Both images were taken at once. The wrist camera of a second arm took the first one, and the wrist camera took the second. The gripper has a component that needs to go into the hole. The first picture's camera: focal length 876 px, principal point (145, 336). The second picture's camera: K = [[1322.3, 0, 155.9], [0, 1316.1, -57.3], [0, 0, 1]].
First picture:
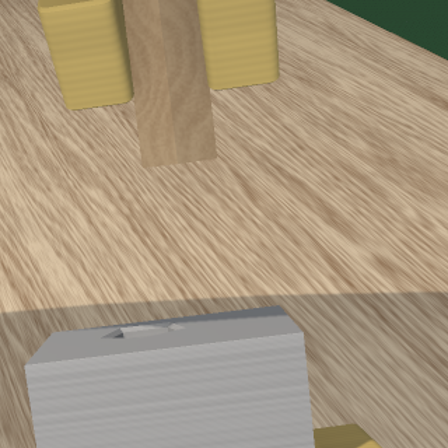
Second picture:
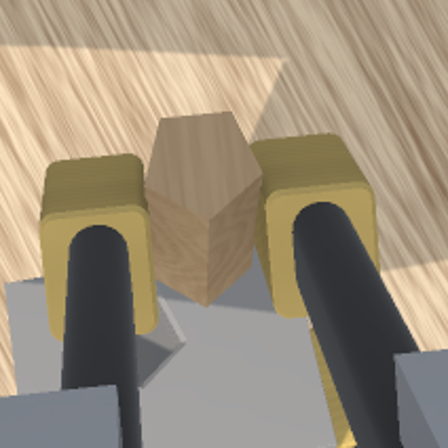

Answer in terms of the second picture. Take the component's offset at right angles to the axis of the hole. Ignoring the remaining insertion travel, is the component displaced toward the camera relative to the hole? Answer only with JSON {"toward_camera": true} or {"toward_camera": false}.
{"toward_camera": false}
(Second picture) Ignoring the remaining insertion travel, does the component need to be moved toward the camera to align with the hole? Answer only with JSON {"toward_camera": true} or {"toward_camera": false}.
{"toward_camera": true}
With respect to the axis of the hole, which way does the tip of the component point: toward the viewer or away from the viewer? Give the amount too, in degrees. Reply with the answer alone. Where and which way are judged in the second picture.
away, 2.3 degrees
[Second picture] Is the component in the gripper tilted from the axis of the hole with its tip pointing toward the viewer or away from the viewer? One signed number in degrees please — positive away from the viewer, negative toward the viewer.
2.3
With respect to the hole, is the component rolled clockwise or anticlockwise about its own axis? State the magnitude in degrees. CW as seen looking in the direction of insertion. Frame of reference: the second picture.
clockwise, 4.6 degrees
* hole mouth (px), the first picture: (143, 330)
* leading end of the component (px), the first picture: (180, 163)
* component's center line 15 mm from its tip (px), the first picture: (169, 68)
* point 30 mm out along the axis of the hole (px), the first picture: (120, 150)
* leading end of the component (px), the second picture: (200, 256)
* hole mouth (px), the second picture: (134, 334)
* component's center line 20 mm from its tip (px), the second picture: (200, 201)
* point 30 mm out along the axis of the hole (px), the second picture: (122, 262)
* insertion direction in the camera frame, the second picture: [0.03, 0.54, 0.84]
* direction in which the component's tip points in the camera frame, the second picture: [0.02, 0.51, 0.86]
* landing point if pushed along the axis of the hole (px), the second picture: (200, 321)
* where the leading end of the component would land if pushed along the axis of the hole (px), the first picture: (199, 323)
